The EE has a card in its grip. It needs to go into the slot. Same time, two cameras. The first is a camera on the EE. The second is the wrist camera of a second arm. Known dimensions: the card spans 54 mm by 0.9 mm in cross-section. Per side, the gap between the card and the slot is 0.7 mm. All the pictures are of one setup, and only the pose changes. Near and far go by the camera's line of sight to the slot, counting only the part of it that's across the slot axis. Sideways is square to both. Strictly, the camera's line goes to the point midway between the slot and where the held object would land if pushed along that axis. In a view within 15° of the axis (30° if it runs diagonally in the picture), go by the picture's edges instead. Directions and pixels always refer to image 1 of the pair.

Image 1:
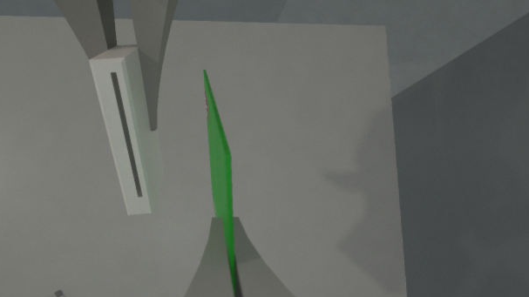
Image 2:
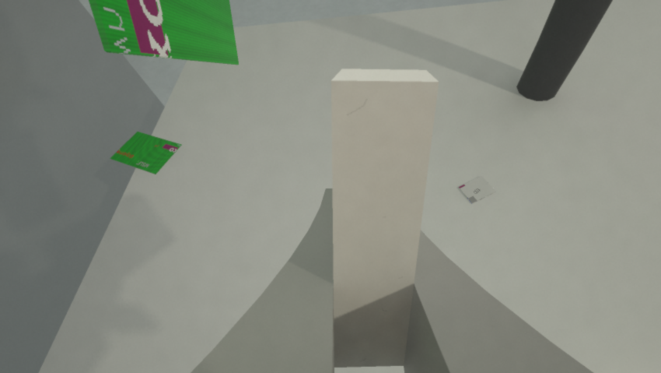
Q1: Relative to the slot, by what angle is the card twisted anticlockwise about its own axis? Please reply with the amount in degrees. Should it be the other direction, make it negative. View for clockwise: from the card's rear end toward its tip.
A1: 0

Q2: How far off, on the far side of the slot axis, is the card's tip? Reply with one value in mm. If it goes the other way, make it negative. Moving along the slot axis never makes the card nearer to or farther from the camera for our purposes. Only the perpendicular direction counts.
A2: -11
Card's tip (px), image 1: [209, 138]
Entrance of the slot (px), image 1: [128, 141]
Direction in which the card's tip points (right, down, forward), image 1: [-0.08, -0.55, 0.83]

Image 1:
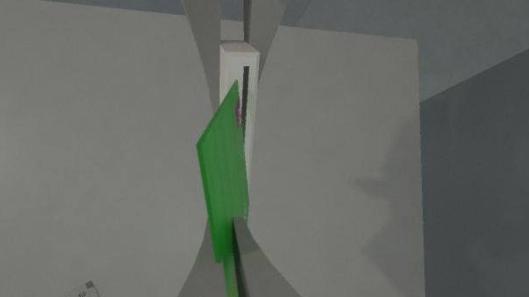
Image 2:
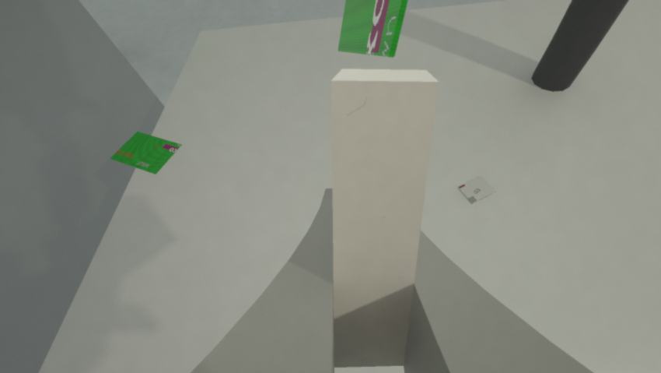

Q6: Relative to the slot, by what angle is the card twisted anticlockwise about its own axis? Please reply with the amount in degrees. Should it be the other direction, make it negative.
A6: 8

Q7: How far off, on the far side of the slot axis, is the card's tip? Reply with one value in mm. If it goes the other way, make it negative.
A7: 3
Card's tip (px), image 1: [243, 146]
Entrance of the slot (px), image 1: [242, 135]
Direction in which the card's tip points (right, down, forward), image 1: [0.12, -0.50, 0.86]

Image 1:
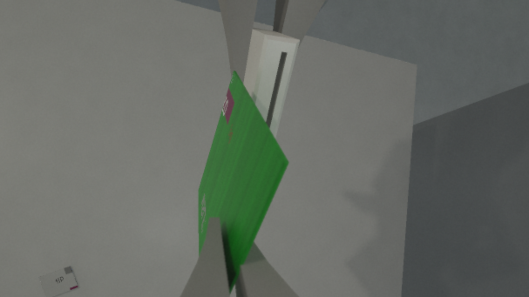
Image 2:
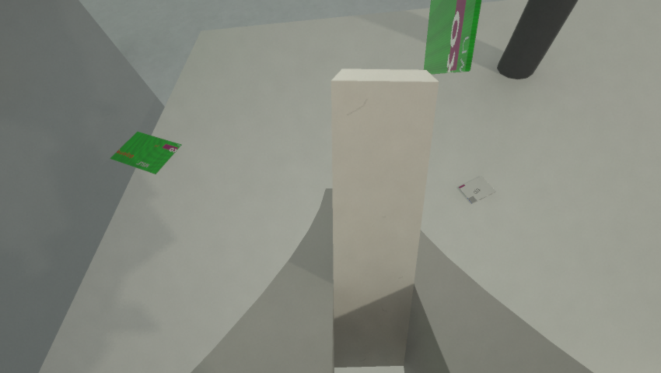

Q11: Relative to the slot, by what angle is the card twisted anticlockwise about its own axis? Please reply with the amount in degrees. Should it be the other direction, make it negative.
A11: -8
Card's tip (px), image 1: [215, 136]
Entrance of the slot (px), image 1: [267, 124]
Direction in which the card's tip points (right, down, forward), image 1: [-0.05, -0.56, 0.83]

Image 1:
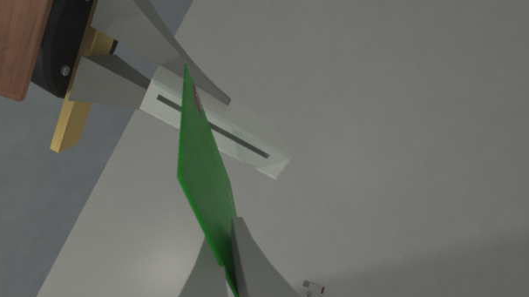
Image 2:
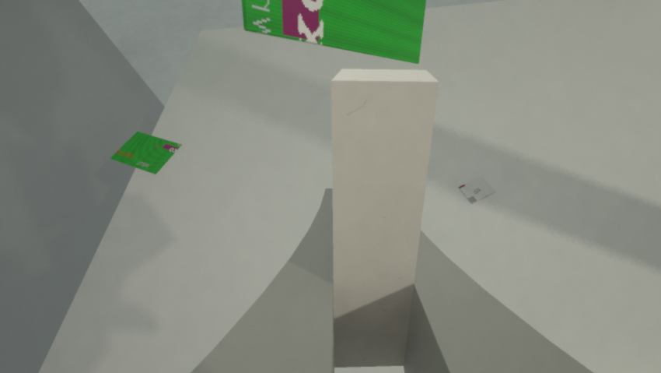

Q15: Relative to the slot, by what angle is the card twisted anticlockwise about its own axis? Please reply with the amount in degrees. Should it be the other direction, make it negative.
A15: -41

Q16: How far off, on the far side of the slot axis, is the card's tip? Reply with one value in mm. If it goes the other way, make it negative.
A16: -2
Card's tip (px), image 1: [209, 129]
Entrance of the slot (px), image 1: [216, 128]
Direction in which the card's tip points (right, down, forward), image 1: [-0.07, -0.60, 0.80]

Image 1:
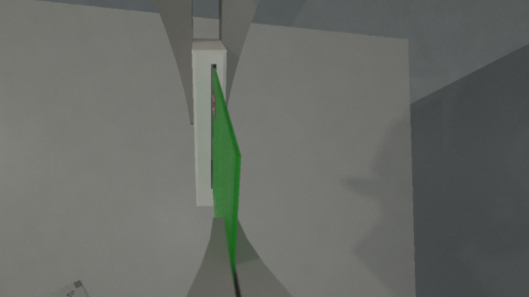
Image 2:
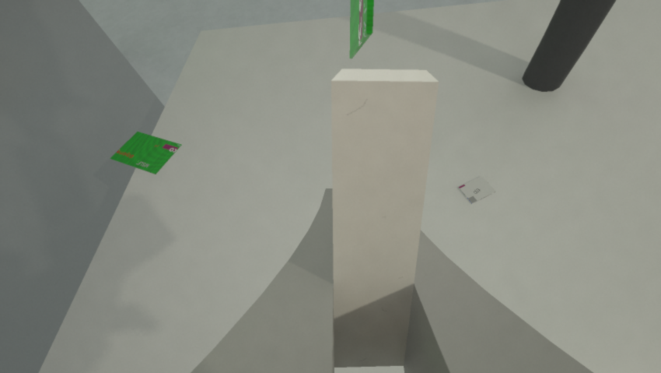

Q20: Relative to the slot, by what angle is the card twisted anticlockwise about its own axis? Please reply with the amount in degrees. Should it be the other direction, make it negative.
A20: 0

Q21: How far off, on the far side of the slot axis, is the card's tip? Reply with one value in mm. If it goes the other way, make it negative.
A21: 0
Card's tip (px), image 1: [213, 136]
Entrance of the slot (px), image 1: [213, 133]
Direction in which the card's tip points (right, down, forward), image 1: [-0.05, -0.56, 0.83]

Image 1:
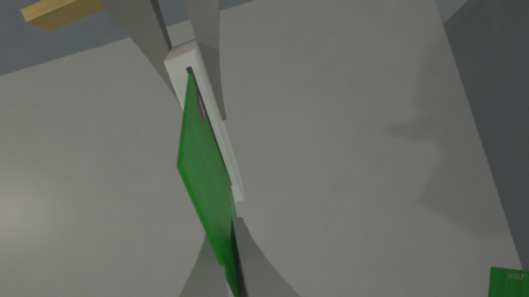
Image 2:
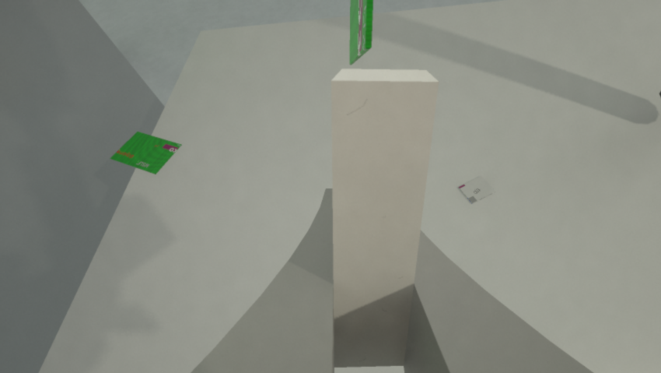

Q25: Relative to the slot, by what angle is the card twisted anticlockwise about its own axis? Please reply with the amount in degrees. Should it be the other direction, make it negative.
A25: 0

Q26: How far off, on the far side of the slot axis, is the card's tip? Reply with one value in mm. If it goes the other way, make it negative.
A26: 1
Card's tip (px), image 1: [212, 136]
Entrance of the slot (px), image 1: [211, 133]
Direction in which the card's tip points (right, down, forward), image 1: [-0.05, -0.56, 0.83]
